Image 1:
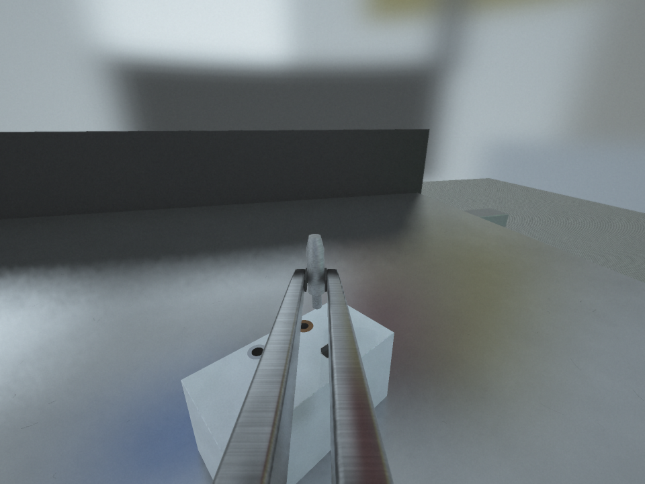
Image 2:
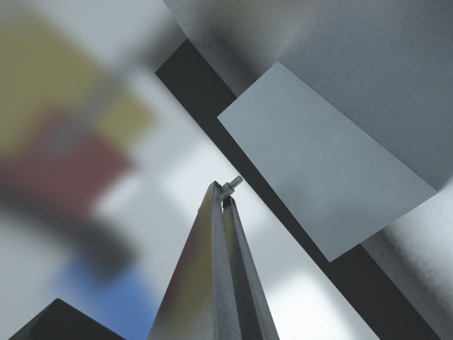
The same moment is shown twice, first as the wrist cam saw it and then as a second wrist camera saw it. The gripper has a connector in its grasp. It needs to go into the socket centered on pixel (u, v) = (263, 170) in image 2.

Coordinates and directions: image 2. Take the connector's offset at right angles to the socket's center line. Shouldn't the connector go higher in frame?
No
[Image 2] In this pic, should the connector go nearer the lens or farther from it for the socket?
Farther
